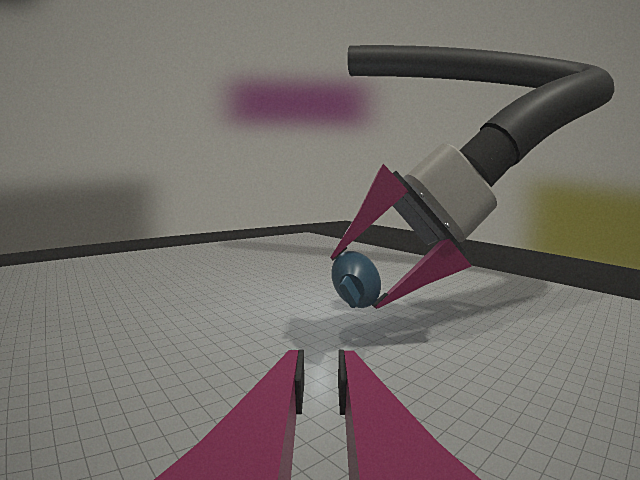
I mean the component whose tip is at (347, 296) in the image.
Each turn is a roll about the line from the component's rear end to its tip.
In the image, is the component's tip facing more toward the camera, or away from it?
Toward
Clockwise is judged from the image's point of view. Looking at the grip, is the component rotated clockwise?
Yes
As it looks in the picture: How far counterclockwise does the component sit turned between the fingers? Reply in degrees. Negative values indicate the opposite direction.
-11
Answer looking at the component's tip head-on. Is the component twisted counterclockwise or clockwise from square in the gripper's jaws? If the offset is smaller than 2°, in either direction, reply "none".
Clockwise
